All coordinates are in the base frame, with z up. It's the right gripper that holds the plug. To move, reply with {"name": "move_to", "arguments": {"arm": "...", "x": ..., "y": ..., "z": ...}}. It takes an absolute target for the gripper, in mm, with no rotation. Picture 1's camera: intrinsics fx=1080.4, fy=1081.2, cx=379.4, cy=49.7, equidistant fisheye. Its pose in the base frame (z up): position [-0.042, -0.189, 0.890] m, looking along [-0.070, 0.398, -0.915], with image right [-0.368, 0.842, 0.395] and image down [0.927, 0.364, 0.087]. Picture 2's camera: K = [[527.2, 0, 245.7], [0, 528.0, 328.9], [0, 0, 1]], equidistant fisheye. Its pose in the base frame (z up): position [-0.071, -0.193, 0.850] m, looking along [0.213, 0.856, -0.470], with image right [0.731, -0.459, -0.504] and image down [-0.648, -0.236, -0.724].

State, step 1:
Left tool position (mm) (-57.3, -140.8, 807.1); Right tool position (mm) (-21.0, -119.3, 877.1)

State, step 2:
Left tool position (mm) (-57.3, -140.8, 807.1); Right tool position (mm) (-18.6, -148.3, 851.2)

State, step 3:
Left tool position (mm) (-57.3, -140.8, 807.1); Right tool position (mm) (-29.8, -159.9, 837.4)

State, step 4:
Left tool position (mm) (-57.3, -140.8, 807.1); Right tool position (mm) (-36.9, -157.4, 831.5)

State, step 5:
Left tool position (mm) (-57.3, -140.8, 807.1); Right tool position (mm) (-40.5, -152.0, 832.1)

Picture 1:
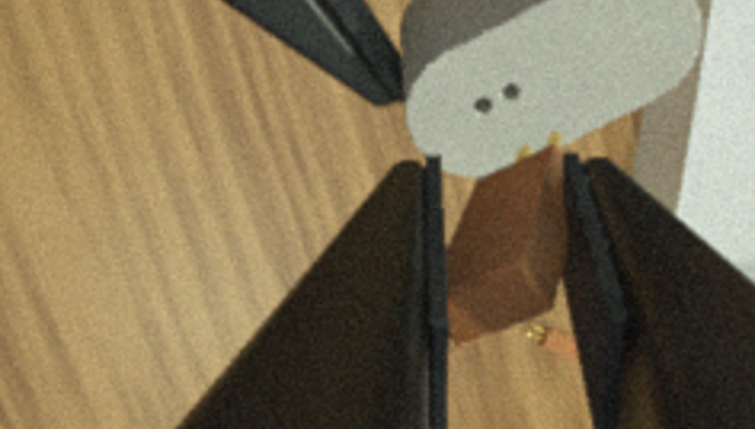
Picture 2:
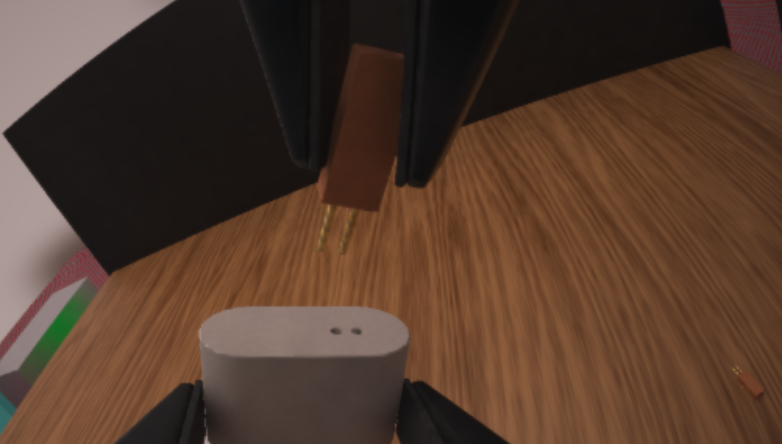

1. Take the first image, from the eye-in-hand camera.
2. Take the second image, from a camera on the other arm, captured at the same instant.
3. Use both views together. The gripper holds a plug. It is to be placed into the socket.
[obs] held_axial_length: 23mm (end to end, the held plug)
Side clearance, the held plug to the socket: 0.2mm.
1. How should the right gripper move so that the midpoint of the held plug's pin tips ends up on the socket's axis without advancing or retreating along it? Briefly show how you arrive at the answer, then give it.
Now at (-40.5, -152.0, 832.1)
Move by (2.2, -0.8, -1.3)
x: -40.5 + 2.2 = -38.3
y: -152.0 - 0.8 = -152.8
z: 832.1 - 1.3 = 830.8
Answer: {"name": "move_to", "arguments": {"arm": "right", "x": -38.3, "y": -152.8, "z": 830.8}}
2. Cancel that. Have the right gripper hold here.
{"name": "move_to", "arguments": {"arm": "right", "x": -40.5, "y": -152.0, "z": 832.1}}
